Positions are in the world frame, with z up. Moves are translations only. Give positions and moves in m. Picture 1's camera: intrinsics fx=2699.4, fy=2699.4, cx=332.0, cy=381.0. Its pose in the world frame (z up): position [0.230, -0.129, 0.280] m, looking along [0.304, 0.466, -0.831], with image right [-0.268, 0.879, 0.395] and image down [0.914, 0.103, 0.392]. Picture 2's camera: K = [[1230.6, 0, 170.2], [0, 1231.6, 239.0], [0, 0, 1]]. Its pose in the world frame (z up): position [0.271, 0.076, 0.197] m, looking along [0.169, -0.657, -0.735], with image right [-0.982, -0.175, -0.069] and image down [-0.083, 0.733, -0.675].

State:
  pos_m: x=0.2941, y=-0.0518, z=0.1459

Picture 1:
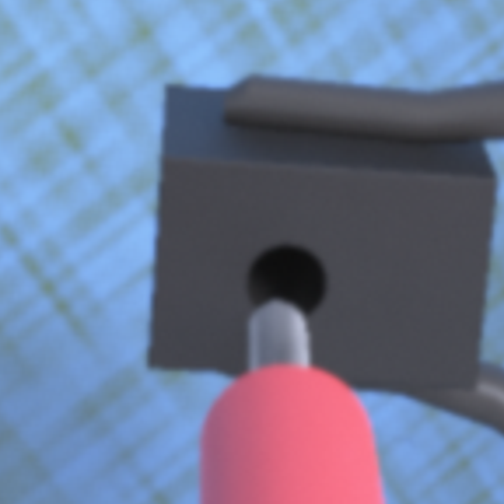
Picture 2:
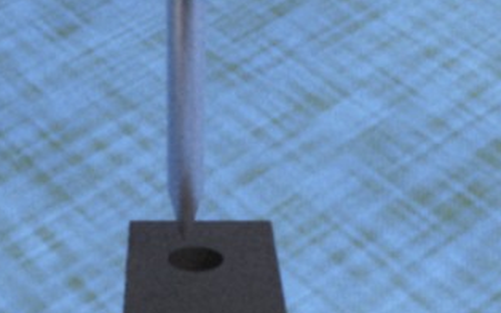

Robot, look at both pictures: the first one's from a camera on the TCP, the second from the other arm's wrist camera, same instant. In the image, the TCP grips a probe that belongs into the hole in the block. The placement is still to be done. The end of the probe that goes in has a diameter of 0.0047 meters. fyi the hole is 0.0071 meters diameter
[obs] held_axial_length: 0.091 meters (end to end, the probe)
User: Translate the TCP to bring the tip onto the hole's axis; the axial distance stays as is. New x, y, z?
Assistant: x=0.2926, y=-0.0511, z=0.1462

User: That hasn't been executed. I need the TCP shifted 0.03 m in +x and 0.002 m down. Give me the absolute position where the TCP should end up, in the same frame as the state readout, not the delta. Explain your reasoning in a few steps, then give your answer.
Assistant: Now at x=0.2941, y=-0.0518, z=0.1459
Move by x=0.0300, y=0.0000, z=-0.0020
x: 0.2941 + 0.0300 = 0.3241
y: -0.0518 + 0.0000 = -0.0518
z: 0.1459 - 0.0020 = 0.1439
=> x=0.3241, y=-0.0518, z=0.1439
